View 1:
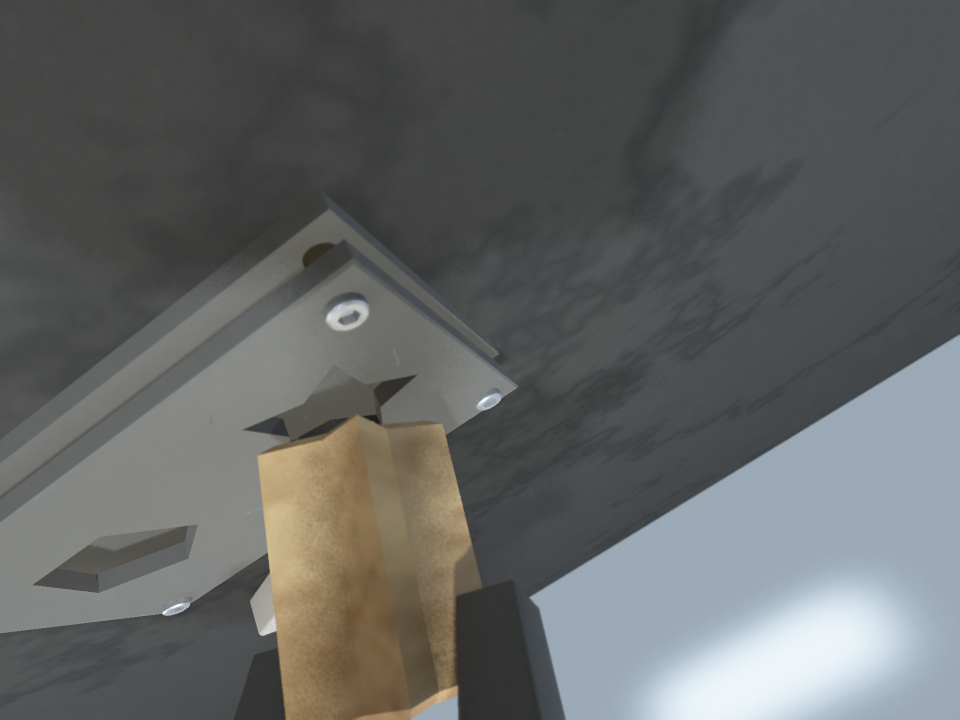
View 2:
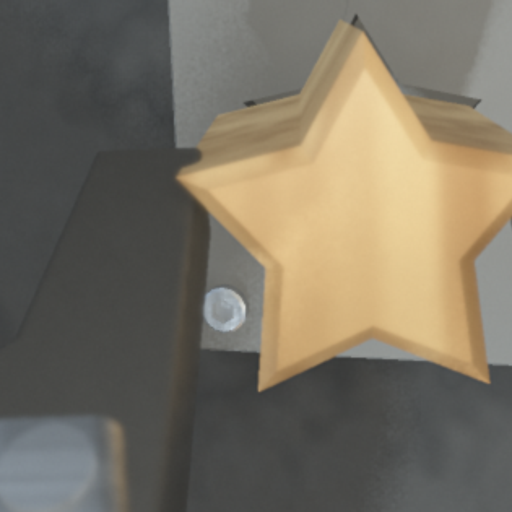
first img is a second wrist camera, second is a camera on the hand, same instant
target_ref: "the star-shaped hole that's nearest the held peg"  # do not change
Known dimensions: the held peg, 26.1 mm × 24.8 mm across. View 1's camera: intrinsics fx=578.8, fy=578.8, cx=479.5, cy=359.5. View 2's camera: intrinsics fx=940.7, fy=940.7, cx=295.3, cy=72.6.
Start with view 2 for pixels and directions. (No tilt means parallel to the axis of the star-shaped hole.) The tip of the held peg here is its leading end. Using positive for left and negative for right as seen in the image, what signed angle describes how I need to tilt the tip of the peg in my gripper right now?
-13°
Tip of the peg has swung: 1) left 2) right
1
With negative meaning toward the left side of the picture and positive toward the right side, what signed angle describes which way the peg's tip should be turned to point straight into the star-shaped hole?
+13°
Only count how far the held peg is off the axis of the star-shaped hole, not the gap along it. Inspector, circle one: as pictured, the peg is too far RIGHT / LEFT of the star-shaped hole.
Left
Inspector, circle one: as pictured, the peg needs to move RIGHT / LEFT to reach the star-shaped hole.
Right
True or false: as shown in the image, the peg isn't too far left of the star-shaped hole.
False
